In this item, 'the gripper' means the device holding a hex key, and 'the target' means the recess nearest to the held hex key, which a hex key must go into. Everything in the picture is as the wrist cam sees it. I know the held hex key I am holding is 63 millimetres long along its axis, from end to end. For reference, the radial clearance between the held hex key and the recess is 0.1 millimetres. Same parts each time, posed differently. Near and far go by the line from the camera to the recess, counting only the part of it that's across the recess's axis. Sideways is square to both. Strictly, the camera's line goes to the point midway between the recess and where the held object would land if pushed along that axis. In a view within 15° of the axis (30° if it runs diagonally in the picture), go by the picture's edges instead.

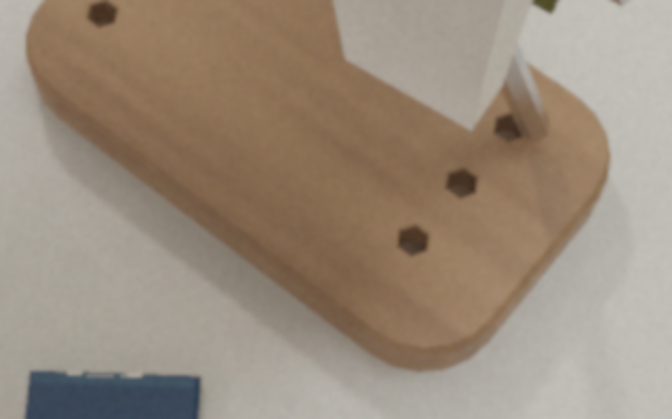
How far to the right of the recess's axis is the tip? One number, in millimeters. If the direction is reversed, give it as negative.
+3.0

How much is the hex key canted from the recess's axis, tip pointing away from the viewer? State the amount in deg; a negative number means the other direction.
+10

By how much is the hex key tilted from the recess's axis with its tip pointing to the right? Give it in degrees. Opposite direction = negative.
+14

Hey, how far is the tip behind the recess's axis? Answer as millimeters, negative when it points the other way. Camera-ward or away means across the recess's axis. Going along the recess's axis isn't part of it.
-0.5

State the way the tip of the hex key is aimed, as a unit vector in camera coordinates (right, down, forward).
[0.28, 0.28, 0.92]

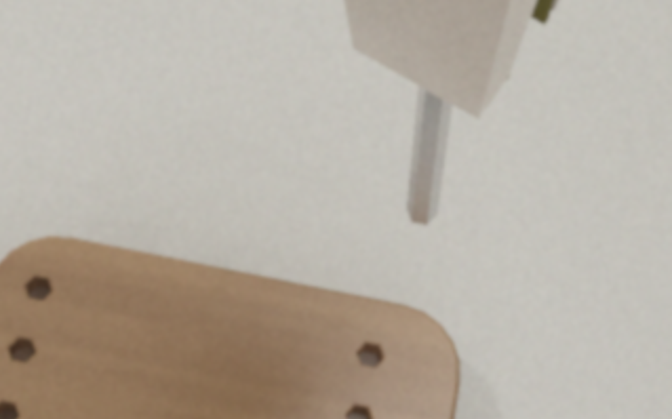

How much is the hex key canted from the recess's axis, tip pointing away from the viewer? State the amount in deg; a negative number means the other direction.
-2

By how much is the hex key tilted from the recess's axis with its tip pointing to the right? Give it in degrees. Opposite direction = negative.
+6

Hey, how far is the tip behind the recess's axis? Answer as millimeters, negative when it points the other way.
+2.4

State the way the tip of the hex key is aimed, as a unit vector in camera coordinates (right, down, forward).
[0.00, 0.43, 0.90]

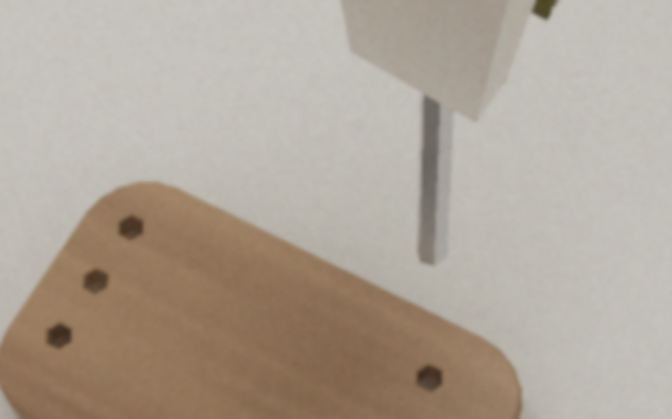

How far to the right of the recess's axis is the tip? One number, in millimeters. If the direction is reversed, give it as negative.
-0.2

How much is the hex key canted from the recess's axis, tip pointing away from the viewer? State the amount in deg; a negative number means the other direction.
-9

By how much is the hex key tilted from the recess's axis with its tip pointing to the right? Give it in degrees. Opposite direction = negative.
0

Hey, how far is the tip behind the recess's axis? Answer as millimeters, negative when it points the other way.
+1.6

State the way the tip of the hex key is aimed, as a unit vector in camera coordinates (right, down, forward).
[0.04, 0.54, 0.84]
